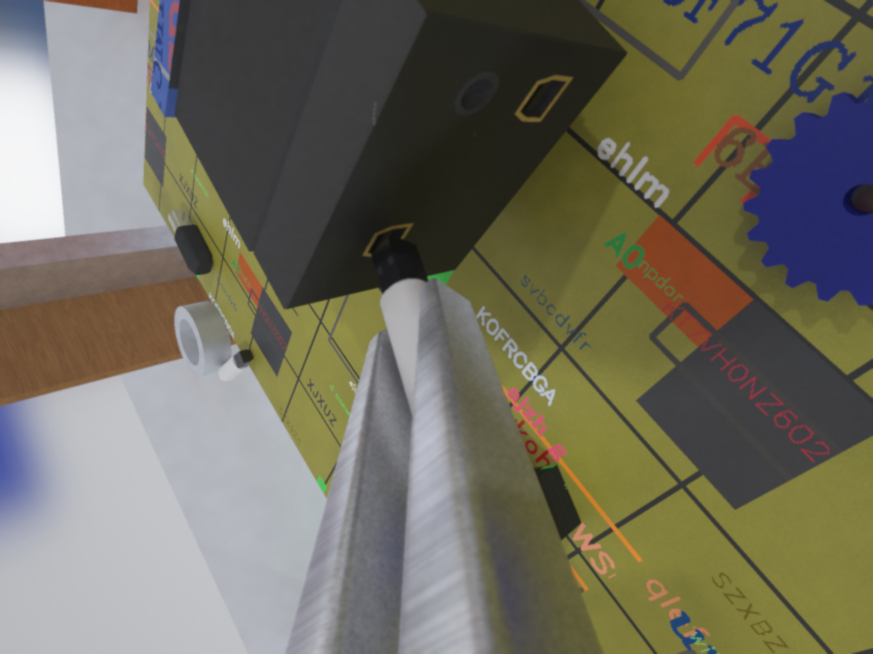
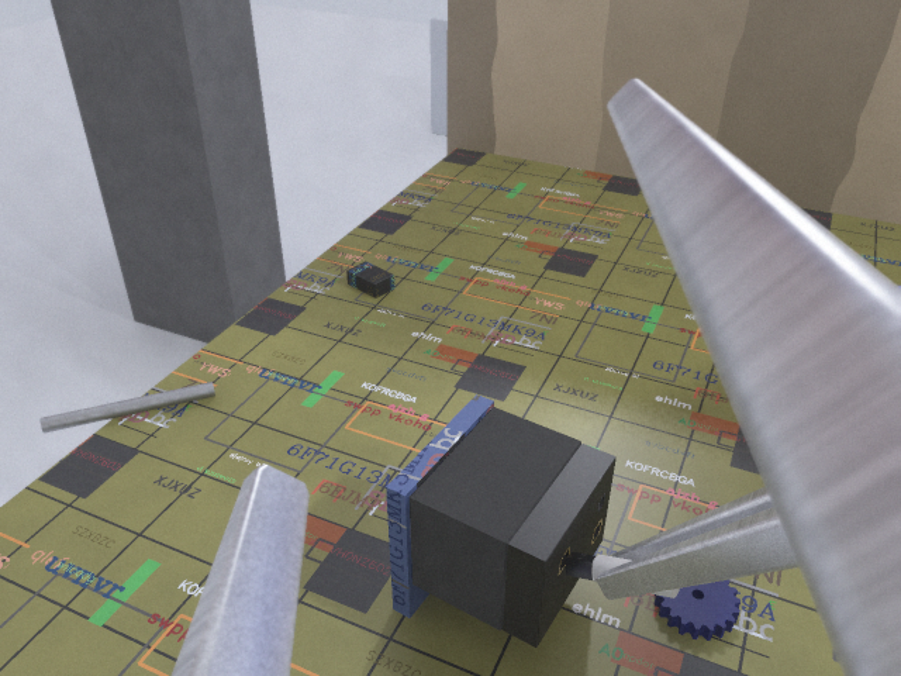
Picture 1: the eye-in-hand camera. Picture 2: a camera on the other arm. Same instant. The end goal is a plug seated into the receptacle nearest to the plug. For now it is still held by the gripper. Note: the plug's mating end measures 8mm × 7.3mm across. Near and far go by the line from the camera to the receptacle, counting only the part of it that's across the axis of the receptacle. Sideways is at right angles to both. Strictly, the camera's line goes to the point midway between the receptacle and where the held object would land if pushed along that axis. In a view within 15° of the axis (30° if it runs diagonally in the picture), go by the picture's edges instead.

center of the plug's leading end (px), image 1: [391, 250]
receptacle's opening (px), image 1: [386, 241]
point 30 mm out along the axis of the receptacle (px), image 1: [460, 356]
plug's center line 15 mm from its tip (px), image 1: [409, 306]
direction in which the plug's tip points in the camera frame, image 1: [-0.28, -0.82, 0.49]
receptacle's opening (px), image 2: [564, 560]
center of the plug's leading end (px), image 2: [569, 562]
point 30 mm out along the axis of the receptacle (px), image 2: [634, 592]
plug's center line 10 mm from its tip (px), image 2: [592, 567]
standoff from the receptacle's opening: 2.3 mm
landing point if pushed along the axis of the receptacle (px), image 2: [564, 560]
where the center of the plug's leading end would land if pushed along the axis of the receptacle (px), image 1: [386, 242]
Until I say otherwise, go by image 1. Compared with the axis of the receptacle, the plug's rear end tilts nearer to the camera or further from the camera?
nearer
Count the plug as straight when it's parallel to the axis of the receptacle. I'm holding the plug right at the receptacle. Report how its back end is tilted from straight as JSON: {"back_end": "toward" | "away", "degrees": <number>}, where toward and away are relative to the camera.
{"back_end": "toward", "degrees": 13.8}
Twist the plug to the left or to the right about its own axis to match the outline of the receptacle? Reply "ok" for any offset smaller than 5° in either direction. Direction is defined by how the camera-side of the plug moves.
left
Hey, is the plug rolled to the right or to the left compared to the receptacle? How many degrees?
18.0° right
